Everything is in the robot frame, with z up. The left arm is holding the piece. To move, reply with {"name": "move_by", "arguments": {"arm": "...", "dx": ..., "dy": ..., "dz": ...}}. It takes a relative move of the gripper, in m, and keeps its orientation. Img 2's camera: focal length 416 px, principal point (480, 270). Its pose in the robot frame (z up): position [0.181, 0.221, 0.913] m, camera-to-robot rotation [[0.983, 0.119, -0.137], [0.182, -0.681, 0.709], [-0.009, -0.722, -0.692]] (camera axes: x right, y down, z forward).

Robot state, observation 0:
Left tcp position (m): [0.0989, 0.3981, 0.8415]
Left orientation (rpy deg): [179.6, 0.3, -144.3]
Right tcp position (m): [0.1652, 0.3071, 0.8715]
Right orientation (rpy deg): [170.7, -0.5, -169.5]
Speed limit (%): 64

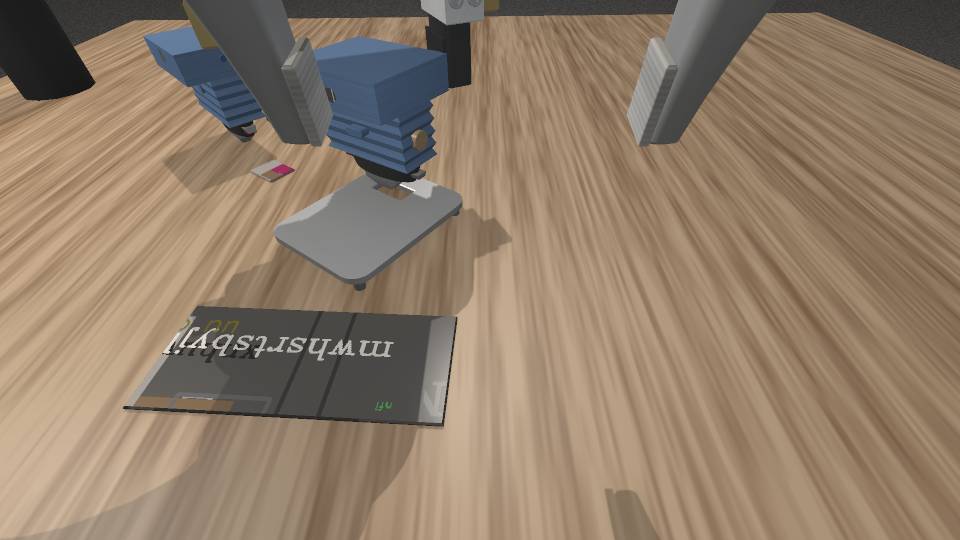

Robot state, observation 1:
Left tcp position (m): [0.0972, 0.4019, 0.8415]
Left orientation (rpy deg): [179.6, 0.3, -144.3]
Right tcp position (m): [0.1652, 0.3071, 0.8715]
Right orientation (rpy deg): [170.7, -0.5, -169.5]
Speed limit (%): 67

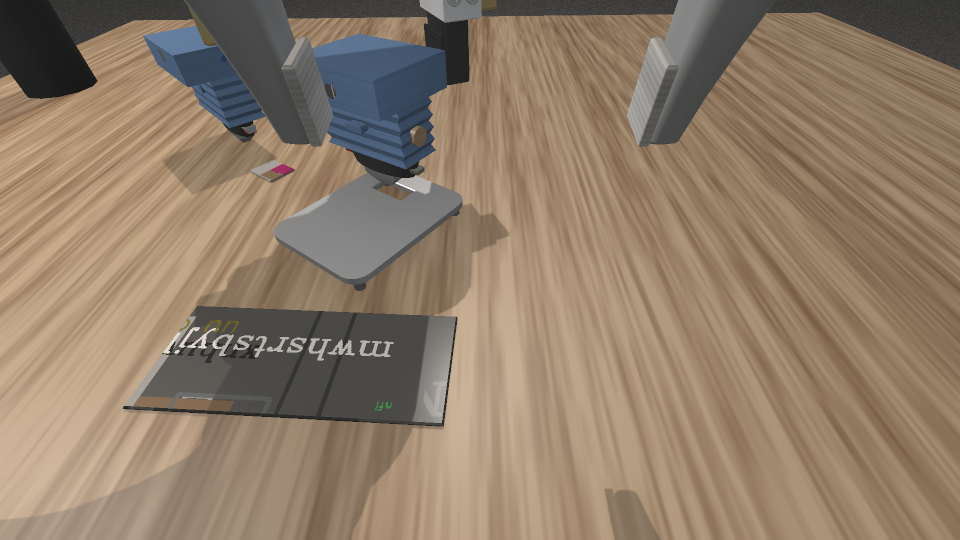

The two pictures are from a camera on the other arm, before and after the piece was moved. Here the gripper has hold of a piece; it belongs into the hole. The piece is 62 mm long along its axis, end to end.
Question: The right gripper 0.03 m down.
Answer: {"name": "move_by", "arguments": {"arm": "right", "dx": 0.0000, "dy": 0.0000, "dz": -0.0300}}

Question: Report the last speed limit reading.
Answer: 67%
